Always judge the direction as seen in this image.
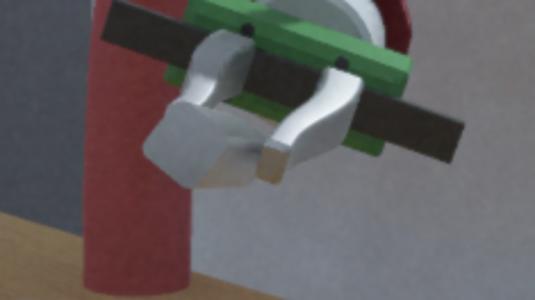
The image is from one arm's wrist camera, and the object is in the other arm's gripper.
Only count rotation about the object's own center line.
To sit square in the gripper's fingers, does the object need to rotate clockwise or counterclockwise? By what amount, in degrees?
Counterclockwise, 19°
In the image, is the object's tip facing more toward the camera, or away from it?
Toward
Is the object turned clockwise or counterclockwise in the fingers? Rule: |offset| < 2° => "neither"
Clockwise
